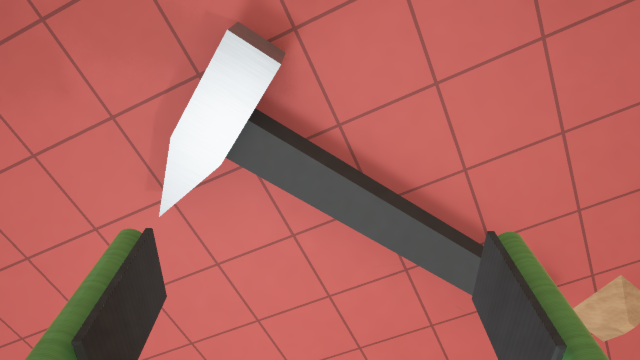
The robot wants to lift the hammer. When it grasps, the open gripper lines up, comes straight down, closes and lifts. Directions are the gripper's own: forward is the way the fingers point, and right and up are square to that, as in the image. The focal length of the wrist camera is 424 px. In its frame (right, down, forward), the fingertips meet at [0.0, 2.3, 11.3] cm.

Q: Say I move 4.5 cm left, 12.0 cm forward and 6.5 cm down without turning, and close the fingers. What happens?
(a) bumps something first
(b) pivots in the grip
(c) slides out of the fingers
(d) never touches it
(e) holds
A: a
